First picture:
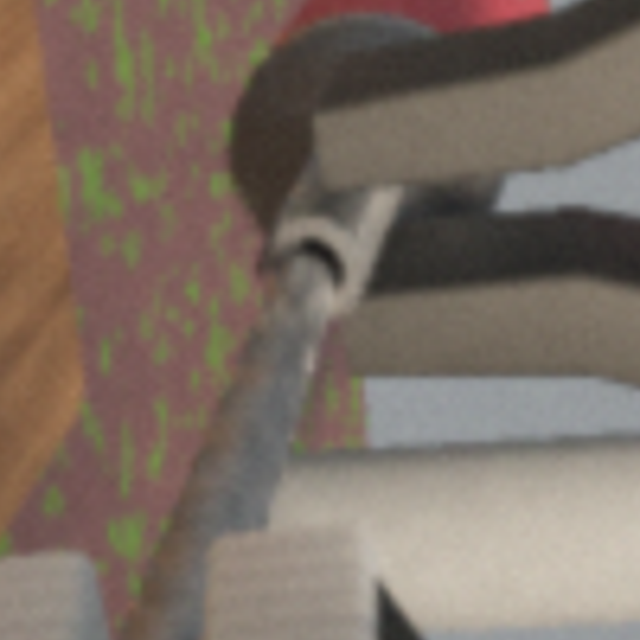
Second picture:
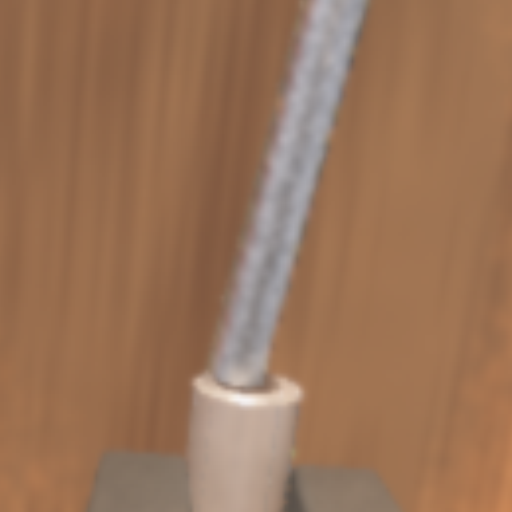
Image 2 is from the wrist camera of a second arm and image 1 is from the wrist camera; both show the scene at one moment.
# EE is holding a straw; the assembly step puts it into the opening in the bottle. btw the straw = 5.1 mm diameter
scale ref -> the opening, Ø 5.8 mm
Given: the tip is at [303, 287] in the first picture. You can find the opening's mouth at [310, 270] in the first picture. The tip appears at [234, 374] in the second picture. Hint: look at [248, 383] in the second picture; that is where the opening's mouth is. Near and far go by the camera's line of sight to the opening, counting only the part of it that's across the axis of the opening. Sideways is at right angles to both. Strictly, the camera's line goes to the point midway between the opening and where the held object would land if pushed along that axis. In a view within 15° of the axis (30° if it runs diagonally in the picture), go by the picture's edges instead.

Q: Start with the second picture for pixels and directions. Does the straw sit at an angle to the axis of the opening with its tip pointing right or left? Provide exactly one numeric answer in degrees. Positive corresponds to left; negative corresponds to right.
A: +8
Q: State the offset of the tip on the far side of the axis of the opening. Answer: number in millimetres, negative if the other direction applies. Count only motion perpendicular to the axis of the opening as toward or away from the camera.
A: +0.5
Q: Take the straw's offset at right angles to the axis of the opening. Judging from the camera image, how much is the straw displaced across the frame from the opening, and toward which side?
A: 1.3 mm toward the left
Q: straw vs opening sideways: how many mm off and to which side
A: 1.3 mm, left
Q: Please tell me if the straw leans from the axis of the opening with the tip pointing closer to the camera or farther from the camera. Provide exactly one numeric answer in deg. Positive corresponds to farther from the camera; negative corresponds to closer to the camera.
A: +5
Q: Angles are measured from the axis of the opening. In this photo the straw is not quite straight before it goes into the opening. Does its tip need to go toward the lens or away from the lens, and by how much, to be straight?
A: Toward the lens, 5°
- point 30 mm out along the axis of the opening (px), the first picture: [252, 390]
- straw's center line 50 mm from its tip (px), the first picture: [257, 414]
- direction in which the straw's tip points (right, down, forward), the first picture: [0.03, -0.15, 0.99]
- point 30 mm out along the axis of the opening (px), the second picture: [294, 13]
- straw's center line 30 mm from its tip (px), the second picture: [331, 15]
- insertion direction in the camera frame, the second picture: [-0.06, 0.92, 0.39]
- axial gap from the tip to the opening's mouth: 0.6 mm
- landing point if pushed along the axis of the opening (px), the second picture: [233, 380]
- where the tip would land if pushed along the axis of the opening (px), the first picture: [304, 285]
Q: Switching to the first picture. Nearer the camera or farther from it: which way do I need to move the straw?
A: Nearer the camera.
